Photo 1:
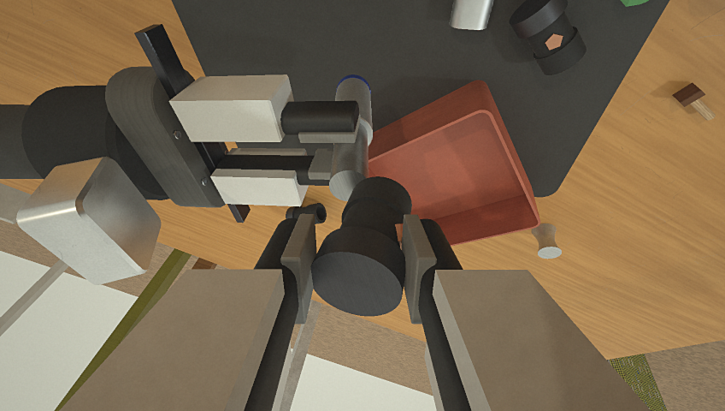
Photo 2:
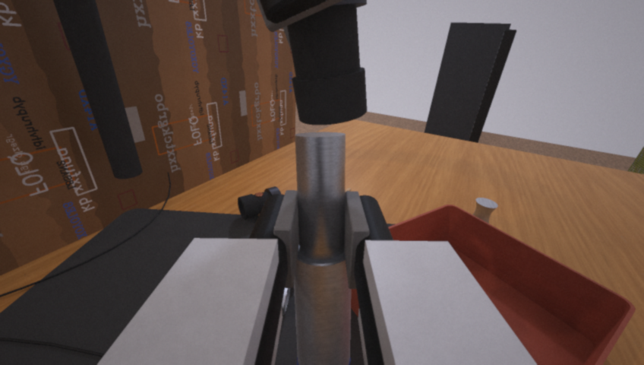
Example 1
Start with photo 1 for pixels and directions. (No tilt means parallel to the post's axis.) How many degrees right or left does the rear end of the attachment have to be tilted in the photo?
14° right.
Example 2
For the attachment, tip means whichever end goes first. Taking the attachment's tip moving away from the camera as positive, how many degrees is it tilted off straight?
6°
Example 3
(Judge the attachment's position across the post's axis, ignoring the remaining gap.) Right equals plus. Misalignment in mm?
15.6 mm
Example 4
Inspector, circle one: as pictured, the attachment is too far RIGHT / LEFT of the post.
Right
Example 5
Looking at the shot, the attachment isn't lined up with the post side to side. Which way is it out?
Right
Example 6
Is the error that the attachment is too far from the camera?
Yes
